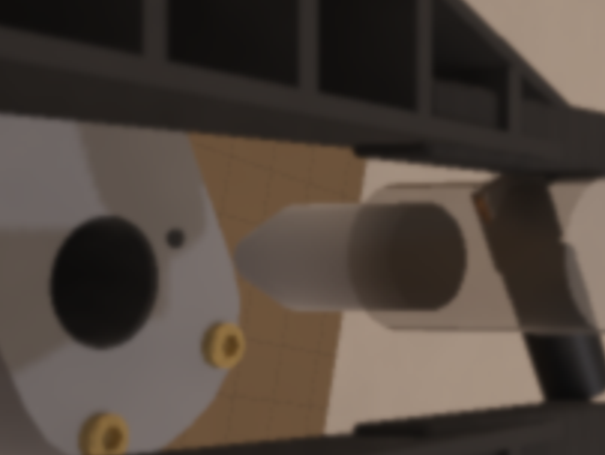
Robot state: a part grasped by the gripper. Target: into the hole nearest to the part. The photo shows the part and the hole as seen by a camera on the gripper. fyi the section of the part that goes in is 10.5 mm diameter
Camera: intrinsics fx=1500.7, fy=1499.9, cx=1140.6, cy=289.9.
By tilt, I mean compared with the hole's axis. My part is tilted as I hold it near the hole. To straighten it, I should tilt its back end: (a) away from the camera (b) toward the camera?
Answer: a
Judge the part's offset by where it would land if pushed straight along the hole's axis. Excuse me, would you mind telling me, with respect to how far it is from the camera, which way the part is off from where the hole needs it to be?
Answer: Too far from the camera
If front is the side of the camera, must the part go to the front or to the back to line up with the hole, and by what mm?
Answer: To the front, 7.6 mm.
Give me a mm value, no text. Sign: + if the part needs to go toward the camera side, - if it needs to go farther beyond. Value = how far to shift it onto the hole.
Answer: 7.6
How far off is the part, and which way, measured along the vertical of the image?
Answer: 3.2 mm toward the top
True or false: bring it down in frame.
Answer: True
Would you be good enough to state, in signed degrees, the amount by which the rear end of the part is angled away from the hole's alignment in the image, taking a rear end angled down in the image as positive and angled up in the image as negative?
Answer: -3°
